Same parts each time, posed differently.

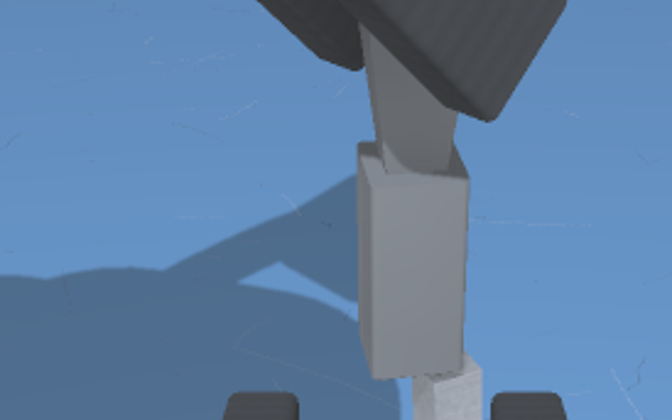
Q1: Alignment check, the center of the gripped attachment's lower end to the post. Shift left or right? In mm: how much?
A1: right, 4 mm
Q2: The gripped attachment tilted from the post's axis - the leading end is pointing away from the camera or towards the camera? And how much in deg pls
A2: away, 1.0°
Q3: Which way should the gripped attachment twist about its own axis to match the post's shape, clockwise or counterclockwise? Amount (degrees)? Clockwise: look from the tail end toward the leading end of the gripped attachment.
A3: counterclockwise, 15.0°
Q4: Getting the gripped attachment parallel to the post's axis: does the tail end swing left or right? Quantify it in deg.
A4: left, 2.3°
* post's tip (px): (446, 363)

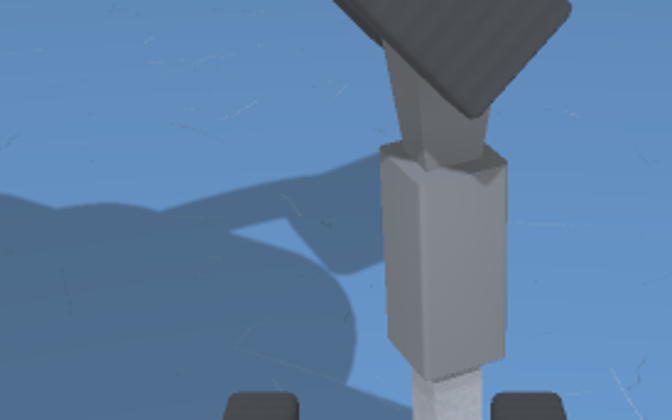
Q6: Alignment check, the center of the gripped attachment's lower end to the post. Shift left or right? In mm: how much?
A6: 0 mm
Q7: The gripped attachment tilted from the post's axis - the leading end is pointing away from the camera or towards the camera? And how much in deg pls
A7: 0.0°
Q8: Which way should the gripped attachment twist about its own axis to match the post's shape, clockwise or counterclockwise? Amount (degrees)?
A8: 0.0°
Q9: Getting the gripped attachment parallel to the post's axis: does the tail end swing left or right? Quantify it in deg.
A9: 0.0°
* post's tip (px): (446, 363)

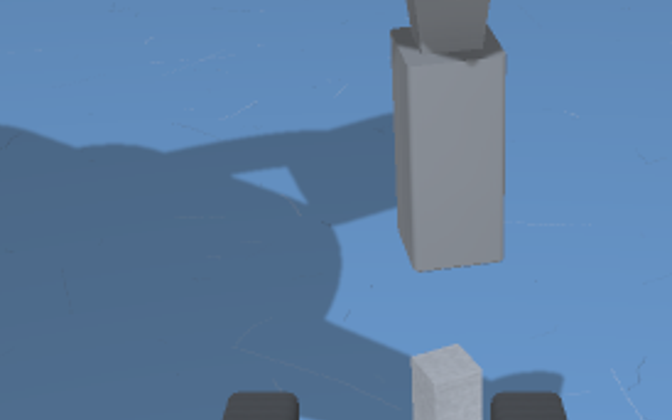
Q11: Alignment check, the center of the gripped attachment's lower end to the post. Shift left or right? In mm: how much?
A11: left, 1 mm
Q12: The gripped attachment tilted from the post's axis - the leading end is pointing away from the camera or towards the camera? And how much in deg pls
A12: 0.0°
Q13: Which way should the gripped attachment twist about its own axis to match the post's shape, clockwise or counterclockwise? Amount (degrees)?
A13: counterclockwise, 14.6°
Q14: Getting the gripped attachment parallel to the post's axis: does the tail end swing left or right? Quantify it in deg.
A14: 0.0°
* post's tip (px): (446, 363)

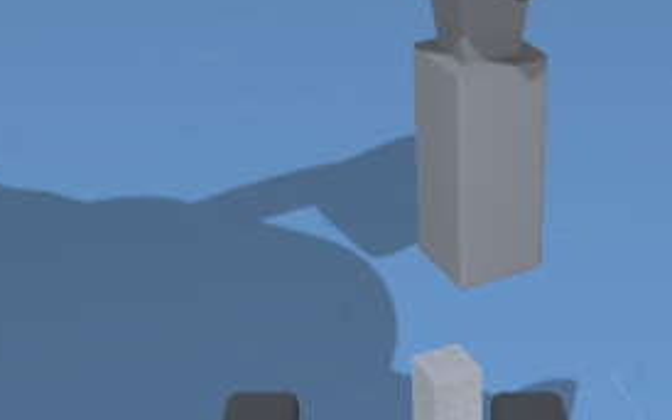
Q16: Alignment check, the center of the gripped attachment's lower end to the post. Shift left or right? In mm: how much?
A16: left, 4 mm
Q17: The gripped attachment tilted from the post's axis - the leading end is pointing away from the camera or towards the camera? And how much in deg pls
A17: 0.0°
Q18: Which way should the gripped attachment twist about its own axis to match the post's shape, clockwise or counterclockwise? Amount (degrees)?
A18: clockwise, 1.9°
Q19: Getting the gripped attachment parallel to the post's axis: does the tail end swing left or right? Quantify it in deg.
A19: 0.0°
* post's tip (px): (446, 363)

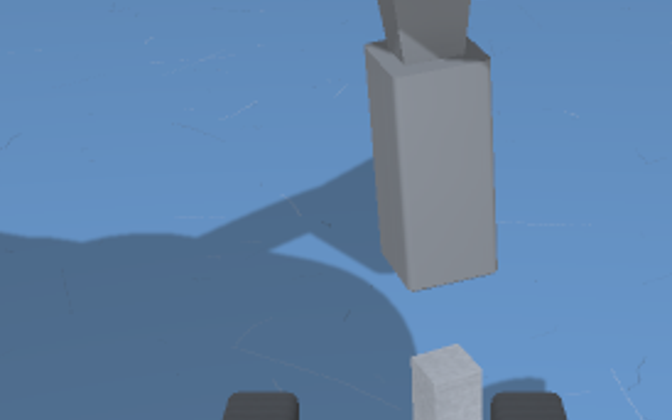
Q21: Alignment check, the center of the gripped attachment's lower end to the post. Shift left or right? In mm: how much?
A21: right, 1 mm
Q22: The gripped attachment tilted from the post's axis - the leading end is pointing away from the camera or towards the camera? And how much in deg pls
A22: towards, 1.8°
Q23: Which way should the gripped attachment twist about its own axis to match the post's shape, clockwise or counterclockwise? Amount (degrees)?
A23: counterclockwise, 6.8°
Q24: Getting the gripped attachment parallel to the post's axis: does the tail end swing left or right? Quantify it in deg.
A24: right, 2.0°
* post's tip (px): (446, 363)

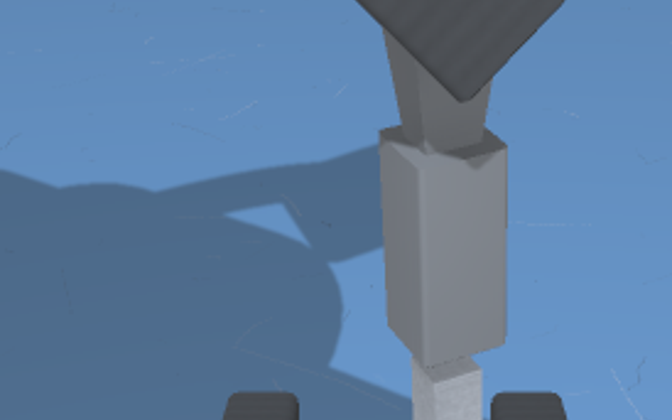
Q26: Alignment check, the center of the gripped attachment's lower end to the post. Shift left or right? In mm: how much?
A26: 0 mm
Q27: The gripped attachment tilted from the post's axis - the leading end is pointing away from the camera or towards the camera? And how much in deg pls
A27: away, 0.2°
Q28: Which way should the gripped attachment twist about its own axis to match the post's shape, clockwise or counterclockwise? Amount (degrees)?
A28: 0.0°
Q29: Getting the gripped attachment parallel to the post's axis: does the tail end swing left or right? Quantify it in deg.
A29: 0.0°
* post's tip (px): (446, 363)

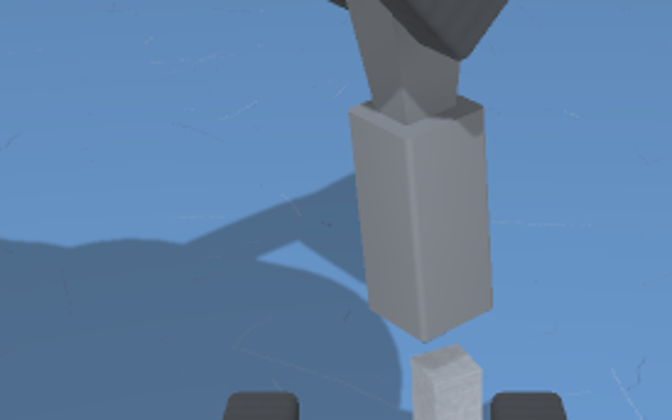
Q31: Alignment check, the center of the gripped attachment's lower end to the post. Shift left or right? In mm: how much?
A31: right, 2 mm
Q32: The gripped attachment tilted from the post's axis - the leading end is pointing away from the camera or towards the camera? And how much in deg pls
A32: towards, 0.4°
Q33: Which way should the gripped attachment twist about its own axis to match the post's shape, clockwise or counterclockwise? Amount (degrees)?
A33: clockwise, 12.8°
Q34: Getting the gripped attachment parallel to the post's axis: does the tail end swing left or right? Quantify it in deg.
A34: right, 2.5°
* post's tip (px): (446, 363)

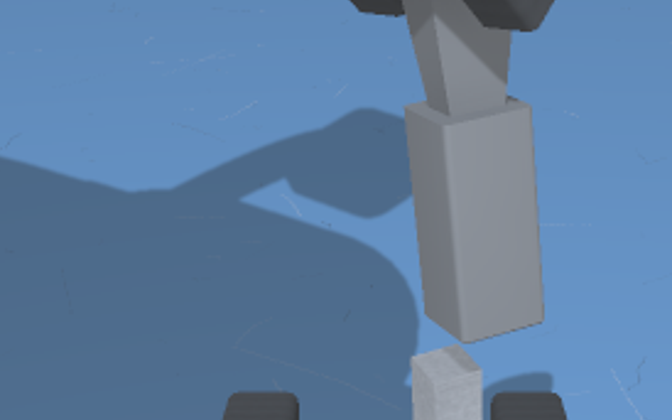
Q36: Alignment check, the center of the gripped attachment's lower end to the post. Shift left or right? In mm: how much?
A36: left, 4 mm
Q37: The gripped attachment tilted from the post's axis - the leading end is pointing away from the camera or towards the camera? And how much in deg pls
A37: towards, 9.6°
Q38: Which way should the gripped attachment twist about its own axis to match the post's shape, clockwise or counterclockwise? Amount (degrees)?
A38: counterclockwise, 0.4°
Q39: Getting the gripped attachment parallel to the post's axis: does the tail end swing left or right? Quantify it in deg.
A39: right, 4.2°
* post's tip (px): (446, 363)
